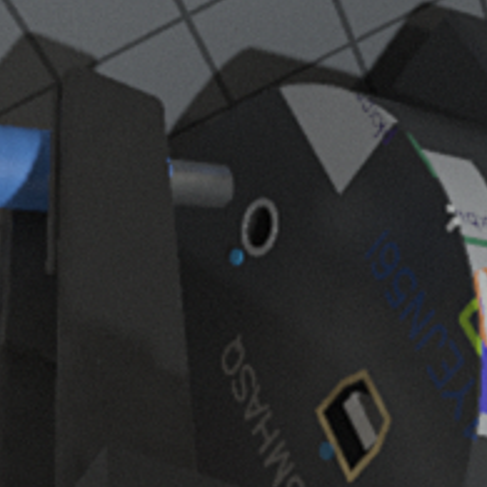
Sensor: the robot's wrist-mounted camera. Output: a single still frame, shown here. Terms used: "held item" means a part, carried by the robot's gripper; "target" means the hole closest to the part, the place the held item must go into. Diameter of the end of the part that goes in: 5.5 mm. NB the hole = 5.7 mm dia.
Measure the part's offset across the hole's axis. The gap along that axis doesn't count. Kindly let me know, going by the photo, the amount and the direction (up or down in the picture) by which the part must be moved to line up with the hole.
Down, 4.2 mm

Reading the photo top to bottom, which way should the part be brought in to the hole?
Toward the bottom

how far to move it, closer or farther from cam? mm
farther, 1.3 mm

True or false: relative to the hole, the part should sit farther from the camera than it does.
True

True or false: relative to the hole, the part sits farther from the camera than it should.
False

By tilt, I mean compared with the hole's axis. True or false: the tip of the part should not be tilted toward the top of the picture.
True

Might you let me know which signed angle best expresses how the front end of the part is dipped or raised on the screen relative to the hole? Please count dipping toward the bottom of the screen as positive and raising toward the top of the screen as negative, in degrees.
-5°

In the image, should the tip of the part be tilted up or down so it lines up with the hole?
down
